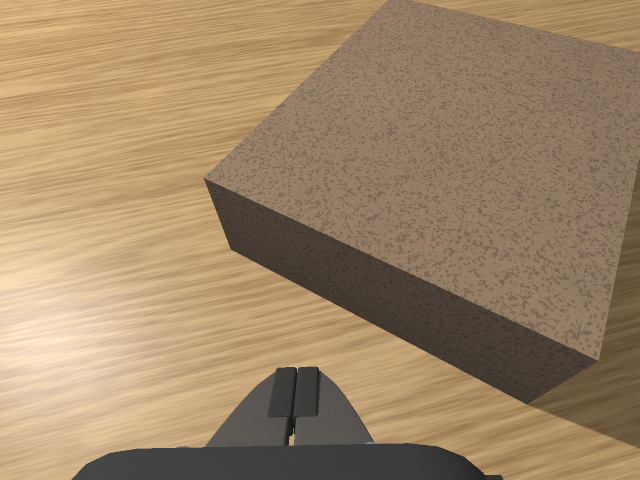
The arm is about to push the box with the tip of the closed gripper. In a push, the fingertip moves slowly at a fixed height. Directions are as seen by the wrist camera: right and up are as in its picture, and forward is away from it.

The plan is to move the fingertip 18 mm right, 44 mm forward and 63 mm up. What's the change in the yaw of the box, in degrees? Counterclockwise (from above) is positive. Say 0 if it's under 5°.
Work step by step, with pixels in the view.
The push goes from (297, 376) to (346, 190).
In the view, it goes mostly up.
The center of mass is at (444, 153). Projected to the push's height, it's at (452, 126).
The push's line passes left of the center of mass.
Pushing up, left of the center of mass, turns it clockwise.
Answer: -7

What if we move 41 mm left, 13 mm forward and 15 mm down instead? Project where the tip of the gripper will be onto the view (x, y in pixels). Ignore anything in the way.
(179, 406)

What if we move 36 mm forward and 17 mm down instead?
(302, 388)
